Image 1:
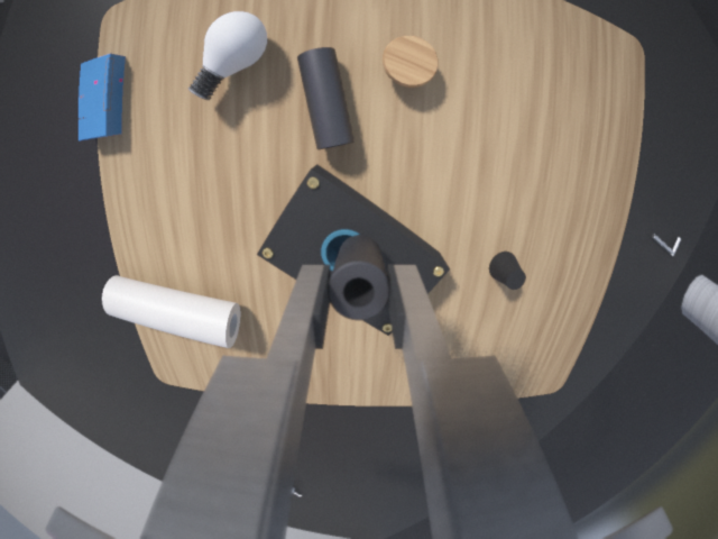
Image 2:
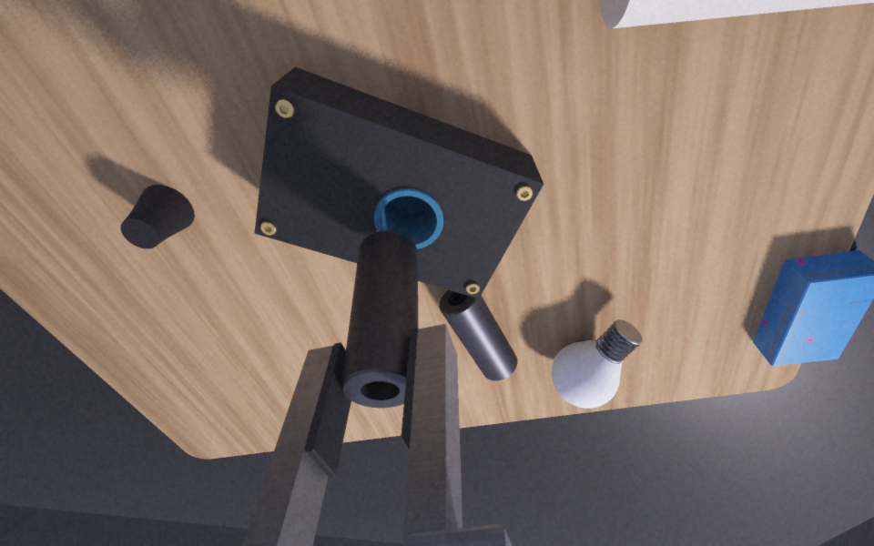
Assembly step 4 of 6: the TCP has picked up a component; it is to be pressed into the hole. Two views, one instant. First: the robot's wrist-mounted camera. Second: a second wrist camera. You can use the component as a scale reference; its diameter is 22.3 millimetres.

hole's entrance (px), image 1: (345, 253)
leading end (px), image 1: (360, 255)
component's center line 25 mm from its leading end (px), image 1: (359, 268)
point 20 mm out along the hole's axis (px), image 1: (343, 267)
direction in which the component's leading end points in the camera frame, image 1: [0.01, -0.27, 0.96]
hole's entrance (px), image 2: (408, 221)
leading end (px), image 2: (388, 253)
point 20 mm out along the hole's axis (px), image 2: (404, 250)
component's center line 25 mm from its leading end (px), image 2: (385, 303)
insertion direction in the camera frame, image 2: [0.01, -0.61, 0.79]
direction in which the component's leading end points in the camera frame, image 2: [-0.04, -0.72, 0.69]
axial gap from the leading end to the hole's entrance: 13.2 mm
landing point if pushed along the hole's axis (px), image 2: (391, 234)
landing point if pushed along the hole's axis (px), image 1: (360, 246)
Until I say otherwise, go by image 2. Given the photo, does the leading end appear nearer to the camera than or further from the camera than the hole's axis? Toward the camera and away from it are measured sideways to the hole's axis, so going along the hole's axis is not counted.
further
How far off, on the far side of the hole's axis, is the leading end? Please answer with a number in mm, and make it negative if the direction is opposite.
7.4
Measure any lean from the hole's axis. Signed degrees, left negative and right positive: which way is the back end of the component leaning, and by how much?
+5°
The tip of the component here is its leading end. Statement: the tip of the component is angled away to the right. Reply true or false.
false
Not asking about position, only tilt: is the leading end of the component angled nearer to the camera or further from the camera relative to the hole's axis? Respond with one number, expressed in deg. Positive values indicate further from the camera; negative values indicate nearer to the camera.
-8
